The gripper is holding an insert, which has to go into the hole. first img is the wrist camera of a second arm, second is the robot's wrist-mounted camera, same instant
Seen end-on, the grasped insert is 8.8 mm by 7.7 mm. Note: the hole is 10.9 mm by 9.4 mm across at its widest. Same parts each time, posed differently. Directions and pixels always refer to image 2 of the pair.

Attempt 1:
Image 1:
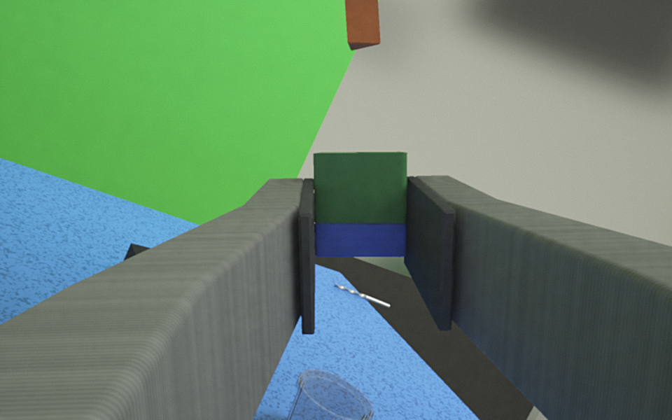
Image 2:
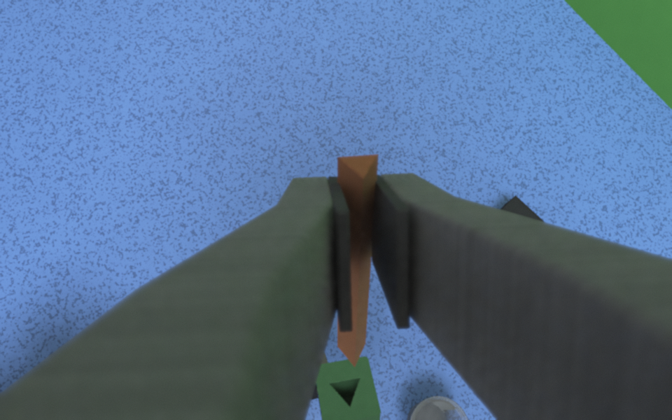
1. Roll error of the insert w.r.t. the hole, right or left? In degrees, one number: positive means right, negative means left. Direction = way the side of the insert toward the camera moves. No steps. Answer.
-4

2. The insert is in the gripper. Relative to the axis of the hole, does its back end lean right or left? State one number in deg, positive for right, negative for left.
2
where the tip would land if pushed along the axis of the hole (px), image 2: (352, 387)

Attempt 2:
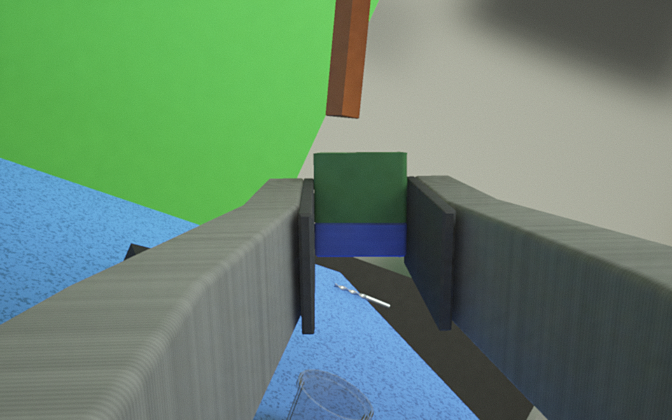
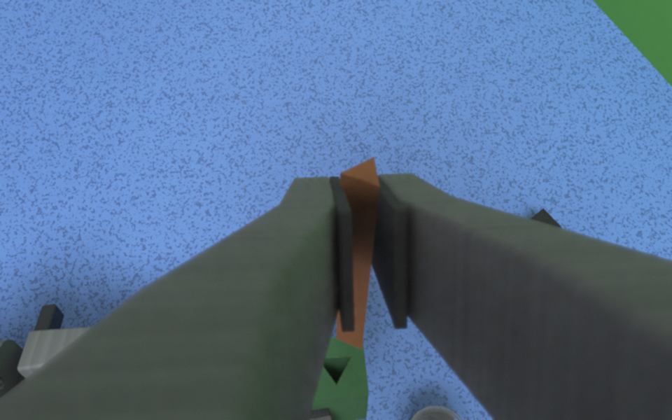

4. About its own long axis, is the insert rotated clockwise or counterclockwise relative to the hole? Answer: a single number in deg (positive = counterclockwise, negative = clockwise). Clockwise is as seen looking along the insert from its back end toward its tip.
31

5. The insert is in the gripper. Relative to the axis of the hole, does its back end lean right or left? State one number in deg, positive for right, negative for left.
1
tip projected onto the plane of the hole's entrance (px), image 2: (351, 352)

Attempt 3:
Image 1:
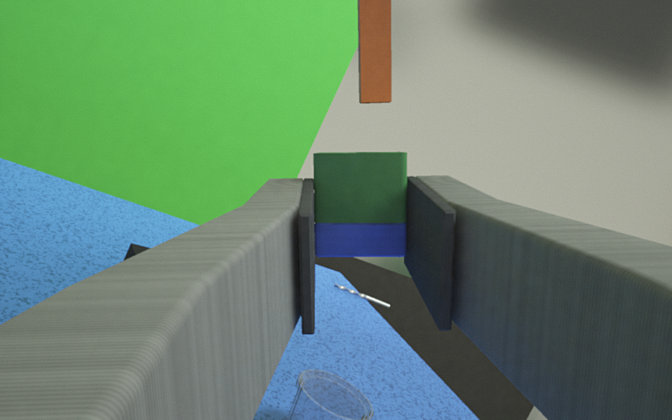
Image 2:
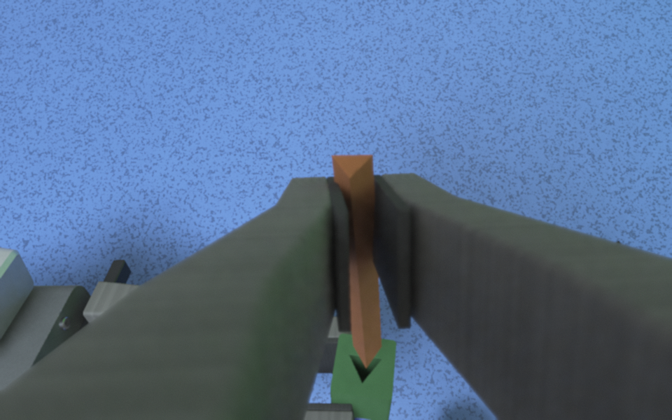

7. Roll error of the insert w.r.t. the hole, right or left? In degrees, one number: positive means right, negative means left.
3

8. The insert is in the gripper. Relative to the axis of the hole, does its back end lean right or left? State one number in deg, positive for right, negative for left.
-5
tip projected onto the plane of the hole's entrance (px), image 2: (365, 372)

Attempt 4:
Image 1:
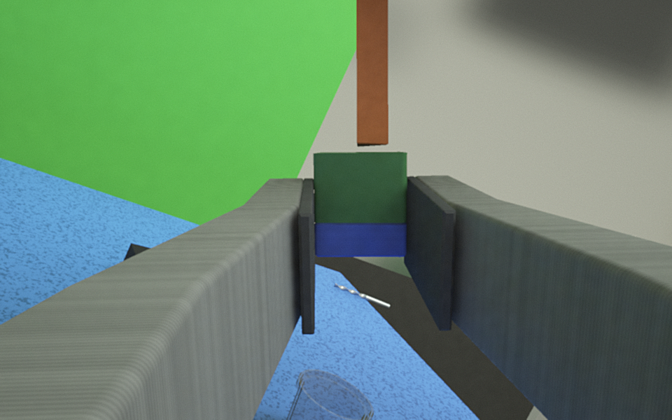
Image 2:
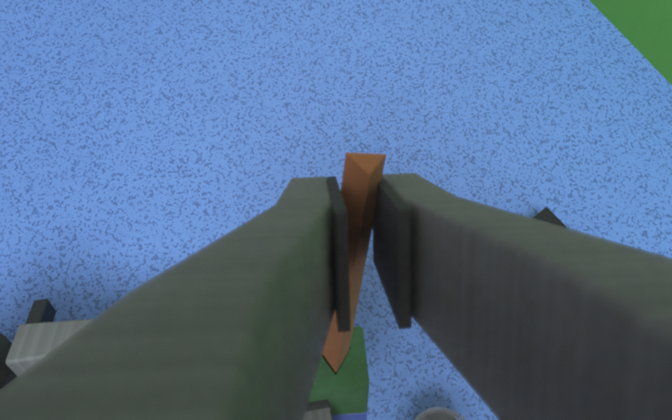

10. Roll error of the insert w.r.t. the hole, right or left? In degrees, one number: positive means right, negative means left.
0

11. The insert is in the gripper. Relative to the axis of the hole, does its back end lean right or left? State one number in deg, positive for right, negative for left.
6
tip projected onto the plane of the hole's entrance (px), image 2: (335, 361)

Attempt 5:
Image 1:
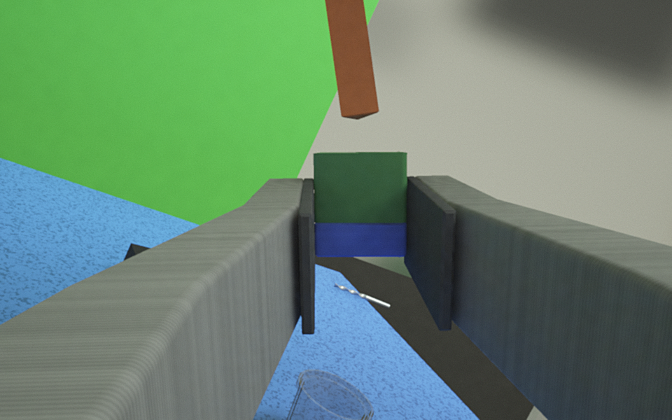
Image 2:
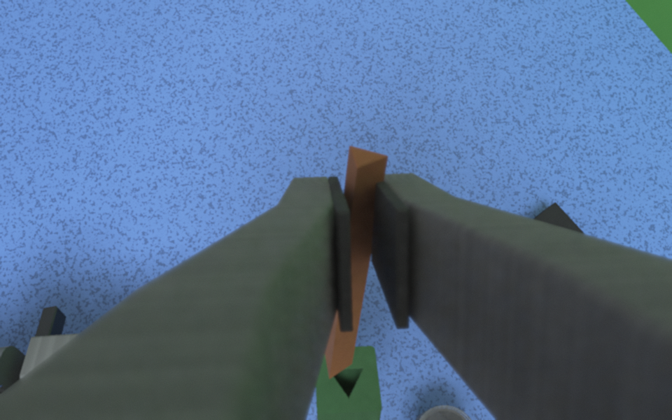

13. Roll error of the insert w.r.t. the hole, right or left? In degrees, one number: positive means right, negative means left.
-24

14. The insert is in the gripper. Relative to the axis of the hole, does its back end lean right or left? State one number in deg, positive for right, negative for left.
5
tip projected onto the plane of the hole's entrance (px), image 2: (335, 378)
